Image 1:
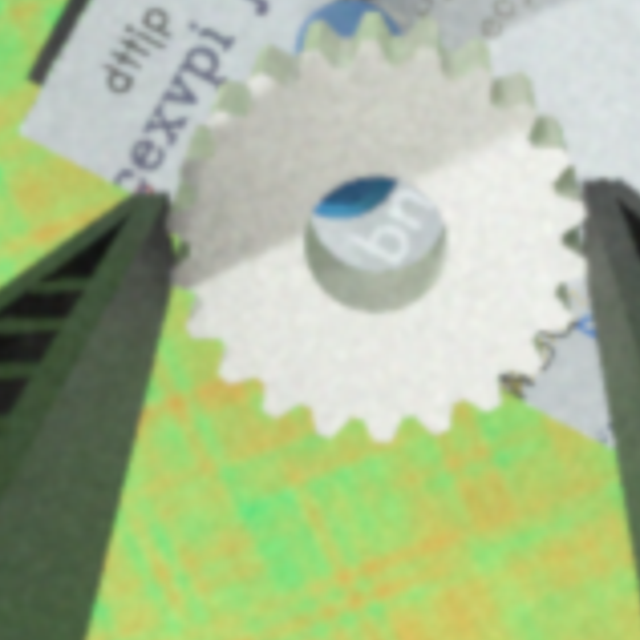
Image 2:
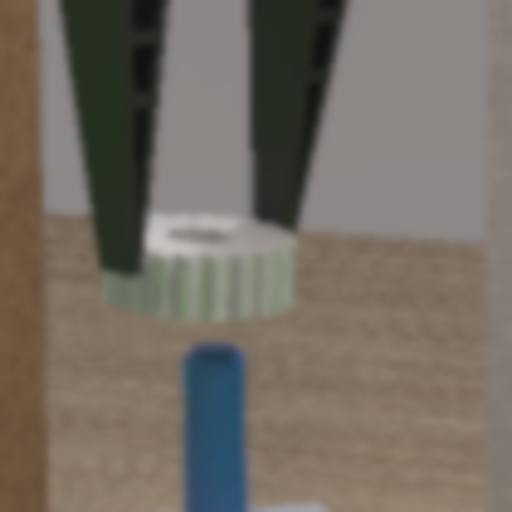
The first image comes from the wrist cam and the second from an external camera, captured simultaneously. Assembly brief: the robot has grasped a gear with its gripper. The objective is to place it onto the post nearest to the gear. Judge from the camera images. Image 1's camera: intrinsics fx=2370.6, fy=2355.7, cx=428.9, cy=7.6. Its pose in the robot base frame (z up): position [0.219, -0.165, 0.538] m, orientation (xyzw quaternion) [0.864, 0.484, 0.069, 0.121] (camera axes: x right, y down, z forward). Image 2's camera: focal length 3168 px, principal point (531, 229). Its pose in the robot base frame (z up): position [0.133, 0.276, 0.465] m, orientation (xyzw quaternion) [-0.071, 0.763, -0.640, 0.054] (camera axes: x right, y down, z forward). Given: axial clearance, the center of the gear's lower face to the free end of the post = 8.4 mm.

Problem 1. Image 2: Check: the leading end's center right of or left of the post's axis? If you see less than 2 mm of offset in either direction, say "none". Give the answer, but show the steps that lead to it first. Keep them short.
Leading end at (196, 296), post at (213, 344)
Gap along the axis ≈ 8.4 mm
Pushed straight on, it lands at (197, 347)
Its miss has a component of 16.5 px left
Scale that way ≈ 6.27 px/mm
Offset = 16.5 / 6.27 = 2.6 mm
Answer: Left

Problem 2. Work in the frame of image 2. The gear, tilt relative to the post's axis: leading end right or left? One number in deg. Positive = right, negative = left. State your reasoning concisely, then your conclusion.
Leading end at (196, 296)
10 mm back along its center line: (199, 235)
If it were straight, that would be at (196, 234)
The difference has a component of 3.0 px right
At about 6.33 px/mm, that's 3.0 / 6.33 = 0.5 mm
Its back end leans asin(0.5 / 10) = 3° that way, so its leading end points left
Answer: -3

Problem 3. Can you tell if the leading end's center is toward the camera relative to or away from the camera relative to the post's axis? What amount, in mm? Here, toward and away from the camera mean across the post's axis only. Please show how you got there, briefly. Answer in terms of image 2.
Image 2: leading end at (196, 296), post at (213, 344)
Image 1: leading end at (378, 205), post at (338, 168)
Let g be the gap along the axis, d the offset away from image 2's camera, and s the offset to the right in image 2
s ≈ -2.6 mm
In image 2 it looks 7.7 mm out along the axis: 0.98 g + 0.21 d = 7.7
In image 1 it looks 2.6 mm out along the axis: 0.34 g + 0.76 d - 0.56 s = 2.6
Solving: g = 8.3 mm, d = -2.2 mm
Answer: Toward, 2.2 mm
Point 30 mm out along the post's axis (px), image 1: (322, 315)
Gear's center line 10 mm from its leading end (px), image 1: (376, 244)
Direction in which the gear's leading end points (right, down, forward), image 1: [0.00, -0.21, 0.98]
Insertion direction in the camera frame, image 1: [0.00, -0.28, 0.96]
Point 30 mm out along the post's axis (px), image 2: (212, 160)
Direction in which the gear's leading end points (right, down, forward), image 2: [-0.06, 0.97, 0.22]
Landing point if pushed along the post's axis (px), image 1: (380, 169)
